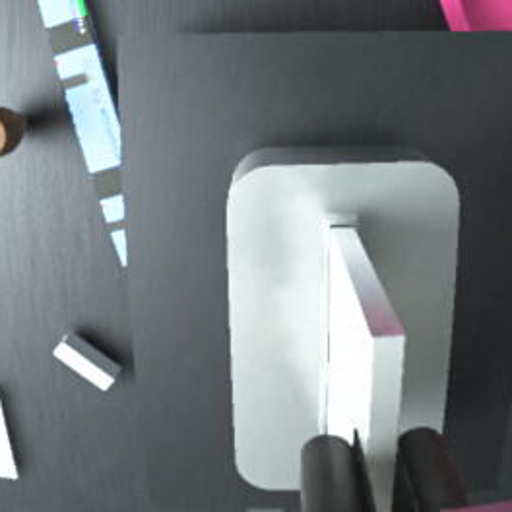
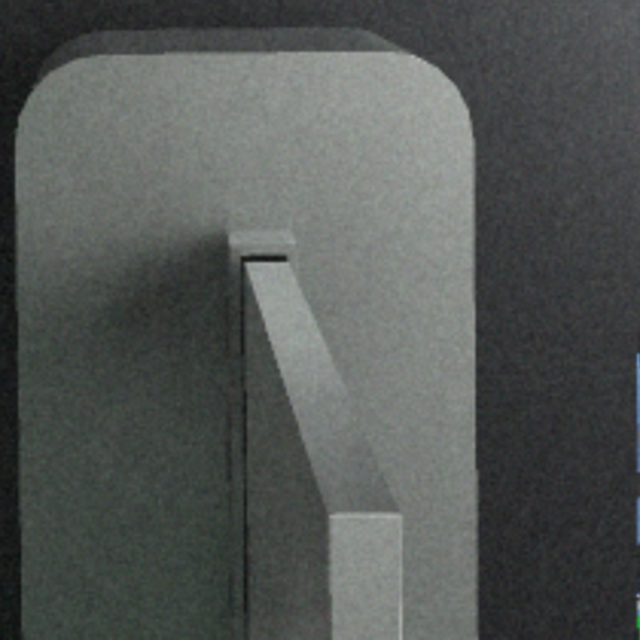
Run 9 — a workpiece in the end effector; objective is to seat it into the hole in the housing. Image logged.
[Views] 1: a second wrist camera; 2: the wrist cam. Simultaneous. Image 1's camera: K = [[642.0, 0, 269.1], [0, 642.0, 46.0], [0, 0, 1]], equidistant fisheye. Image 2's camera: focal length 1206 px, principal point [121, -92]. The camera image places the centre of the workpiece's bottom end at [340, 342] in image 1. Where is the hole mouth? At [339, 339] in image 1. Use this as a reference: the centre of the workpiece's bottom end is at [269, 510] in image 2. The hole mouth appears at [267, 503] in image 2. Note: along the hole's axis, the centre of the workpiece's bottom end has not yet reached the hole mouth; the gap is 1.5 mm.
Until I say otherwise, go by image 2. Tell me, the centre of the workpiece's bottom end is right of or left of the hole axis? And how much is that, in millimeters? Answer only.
right, 0.1 mm
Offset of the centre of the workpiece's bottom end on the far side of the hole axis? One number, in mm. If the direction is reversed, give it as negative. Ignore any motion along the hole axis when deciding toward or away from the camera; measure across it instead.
0.1
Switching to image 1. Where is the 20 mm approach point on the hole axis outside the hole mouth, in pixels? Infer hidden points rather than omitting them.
[348, 376]
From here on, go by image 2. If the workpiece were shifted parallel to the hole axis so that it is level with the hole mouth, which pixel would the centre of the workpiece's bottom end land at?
[267, 504]
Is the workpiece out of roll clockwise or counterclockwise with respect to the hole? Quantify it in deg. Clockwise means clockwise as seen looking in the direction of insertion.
0°
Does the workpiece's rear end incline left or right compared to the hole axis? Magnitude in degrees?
0°
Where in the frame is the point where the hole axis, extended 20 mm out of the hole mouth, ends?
[289, 594]
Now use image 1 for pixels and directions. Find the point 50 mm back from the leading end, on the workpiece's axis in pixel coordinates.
[368, 453]
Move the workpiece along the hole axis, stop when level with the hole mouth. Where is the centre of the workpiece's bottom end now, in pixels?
[339, 339]
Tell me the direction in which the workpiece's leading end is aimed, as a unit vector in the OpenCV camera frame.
[-0.01, -0.01, 1.00]
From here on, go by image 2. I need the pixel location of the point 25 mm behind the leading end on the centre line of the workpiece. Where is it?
[297, 631]
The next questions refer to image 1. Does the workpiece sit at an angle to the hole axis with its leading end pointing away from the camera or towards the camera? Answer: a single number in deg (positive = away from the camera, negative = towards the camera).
0
